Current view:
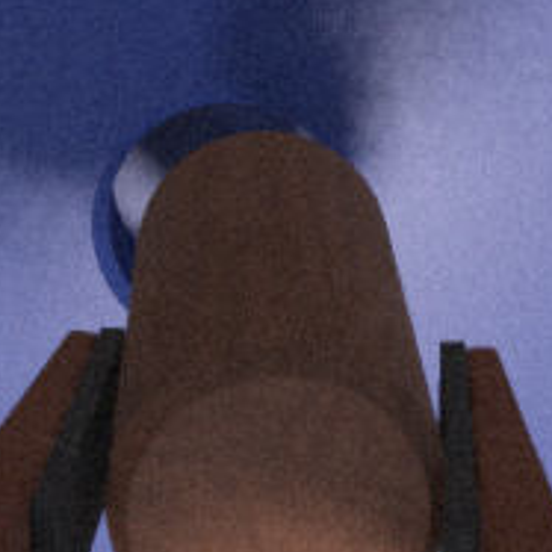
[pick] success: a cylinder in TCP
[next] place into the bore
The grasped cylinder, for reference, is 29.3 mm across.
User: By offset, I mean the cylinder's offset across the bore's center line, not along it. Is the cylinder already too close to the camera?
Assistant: Yes
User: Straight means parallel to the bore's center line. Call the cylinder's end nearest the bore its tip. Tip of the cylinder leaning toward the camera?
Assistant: Yes
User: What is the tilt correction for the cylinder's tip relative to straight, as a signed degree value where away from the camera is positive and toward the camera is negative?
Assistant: +4°
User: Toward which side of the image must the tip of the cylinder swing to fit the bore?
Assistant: Left
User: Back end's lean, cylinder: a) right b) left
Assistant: b
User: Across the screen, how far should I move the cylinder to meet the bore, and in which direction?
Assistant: 4 mm to the left
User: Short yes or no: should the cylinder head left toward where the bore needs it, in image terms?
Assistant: Yes
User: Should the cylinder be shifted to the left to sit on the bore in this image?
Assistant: Yes
